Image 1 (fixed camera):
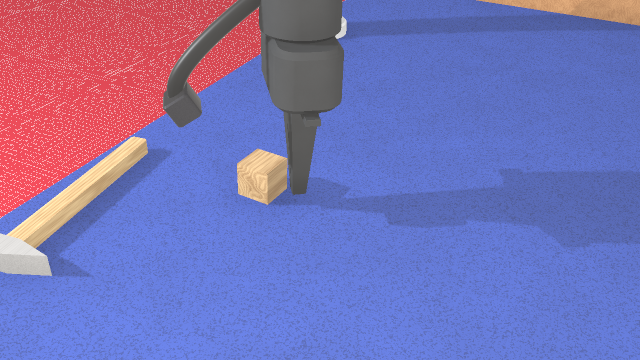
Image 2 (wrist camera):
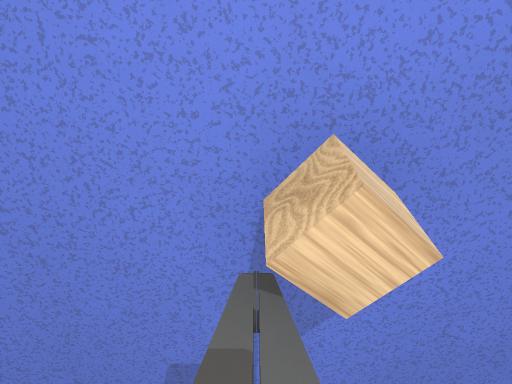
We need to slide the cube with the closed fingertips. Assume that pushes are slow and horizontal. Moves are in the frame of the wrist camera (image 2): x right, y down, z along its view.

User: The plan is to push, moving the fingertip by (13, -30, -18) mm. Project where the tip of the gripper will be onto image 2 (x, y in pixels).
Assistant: (295, 206)

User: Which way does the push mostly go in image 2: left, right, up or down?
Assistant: up

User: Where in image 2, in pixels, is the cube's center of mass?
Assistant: (339, 224)

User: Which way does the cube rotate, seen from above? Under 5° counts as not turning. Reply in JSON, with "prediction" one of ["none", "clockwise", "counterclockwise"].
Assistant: {"prediction": "clockwise"}

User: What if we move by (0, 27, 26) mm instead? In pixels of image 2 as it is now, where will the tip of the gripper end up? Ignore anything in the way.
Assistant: (256, 325)

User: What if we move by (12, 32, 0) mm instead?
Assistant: (287, 366)
